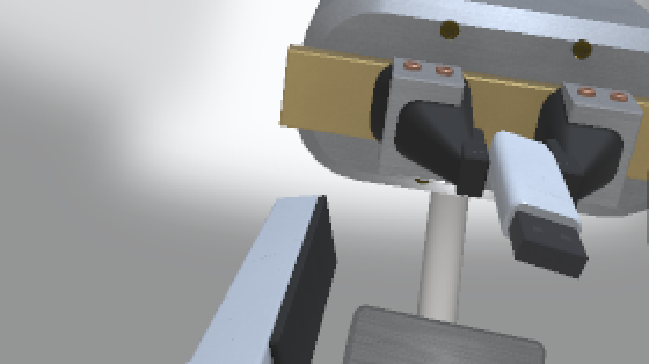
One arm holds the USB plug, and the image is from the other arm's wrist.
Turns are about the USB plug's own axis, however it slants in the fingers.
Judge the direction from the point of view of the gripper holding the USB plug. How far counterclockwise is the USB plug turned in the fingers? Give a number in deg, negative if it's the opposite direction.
+9.7
